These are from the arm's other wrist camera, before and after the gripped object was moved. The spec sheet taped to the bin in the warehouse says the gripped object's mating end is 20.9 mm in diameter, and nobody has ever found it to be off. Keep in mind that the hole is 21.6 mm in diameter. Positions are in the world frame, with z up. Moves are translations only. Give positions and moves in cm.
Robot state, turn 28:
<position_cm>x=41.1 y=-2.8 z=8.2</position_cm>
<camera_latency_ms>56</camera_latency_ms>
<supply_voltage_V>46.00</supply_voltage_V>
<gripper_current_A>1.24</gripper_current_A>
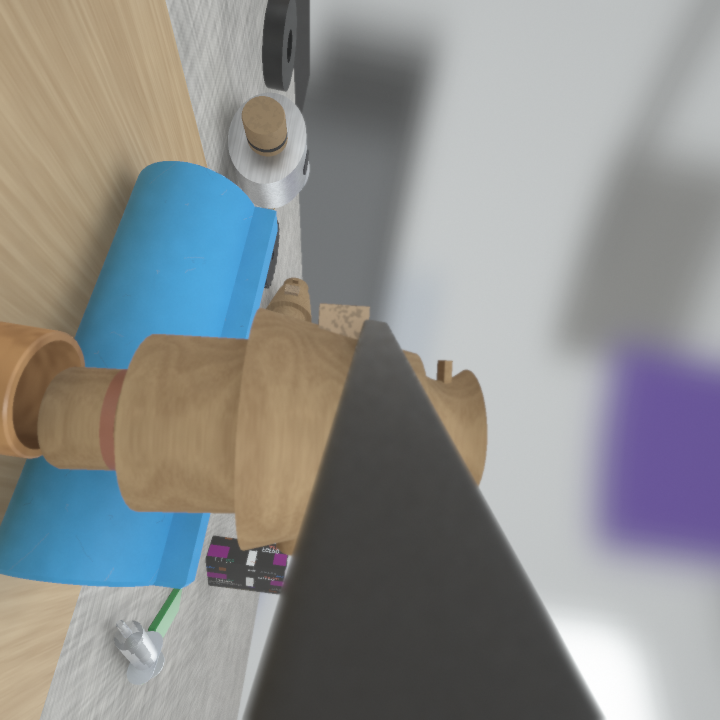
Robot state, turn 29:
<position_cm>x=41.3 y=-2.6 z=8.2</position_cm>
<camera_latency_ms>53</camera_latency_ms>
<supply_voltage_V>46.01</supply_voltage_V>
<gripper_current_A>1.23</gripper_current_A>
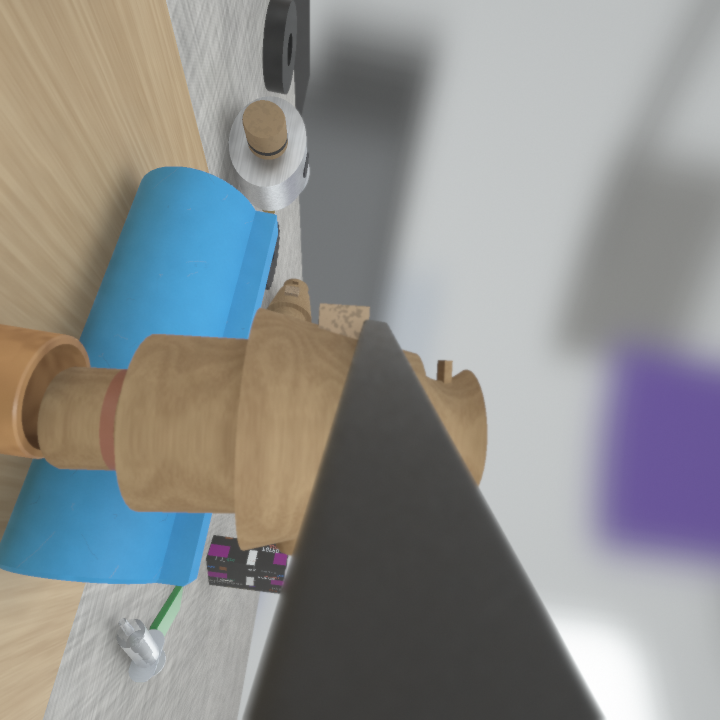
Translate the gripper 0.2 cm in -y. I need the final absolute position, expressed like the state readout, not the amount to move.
x=41.3 y=-2.8 z=8.2
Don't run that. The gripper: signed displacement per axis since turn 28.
x=0.2 y=0.2 z=0.0
